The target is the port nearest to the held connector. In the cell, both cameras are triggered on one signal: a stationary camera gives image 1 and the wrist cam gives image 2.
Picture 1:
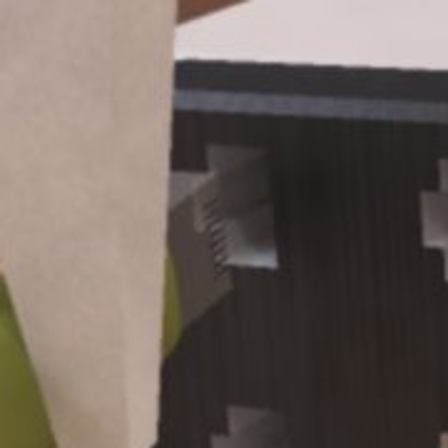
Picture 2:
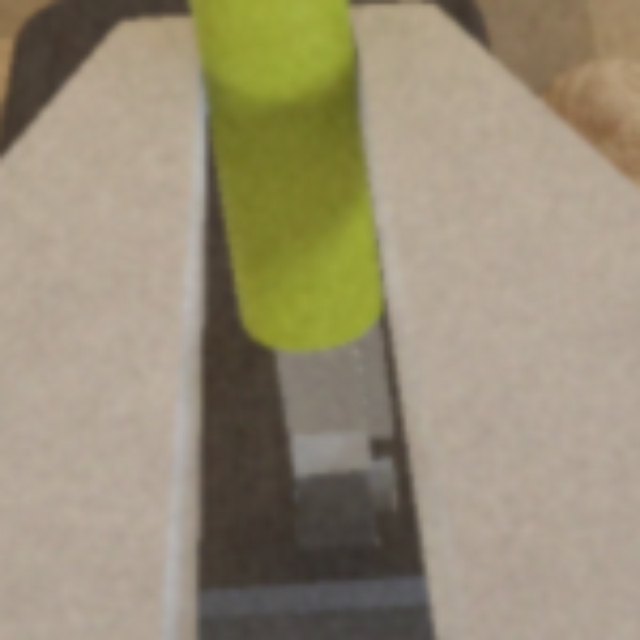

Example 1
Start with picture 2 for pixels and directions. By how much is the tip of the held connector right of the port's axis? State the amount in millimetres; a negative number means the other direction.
0.0
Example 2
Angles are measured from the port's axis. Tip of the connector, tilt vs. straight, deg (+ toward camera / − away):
6°
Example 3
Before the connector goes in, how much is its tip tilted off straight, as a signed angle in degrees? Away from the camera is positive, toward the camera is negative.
-6°
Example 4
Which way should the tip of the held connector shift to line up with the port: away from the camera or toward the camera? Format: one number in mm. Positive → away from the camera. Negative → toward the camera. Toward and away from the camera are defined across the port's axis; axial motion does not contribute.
0.0
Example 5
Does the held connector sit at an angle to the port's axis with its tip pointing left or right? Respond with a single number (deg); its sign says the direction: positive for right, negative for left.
4
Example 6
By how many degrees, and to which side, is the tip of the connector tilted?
4° to the right
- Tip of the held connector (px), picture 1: (195, 228)
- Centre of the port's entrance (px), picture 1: (242, 206)
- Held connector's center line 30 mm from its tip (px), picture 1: (43, 348)
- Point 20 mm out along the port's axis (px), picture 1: (134, 257)
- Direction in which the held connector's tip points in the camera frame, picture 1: [0.37, -0.40, 0.84]
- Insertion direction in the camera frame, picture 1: [0.44, -0.29, 0.85]
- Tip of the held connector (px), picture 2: (329, 423)
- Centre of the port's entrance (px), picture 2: (332, 487)
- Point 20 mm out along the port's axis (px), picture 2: (325, 337)
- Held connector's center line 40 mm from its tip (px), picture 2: (275, 42)
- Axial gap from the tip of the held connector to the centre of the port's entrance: 8.9 mm
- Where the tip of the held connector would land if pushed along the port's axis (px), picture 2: (332, 487)
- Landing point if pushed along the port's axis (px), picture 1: (242, 206)
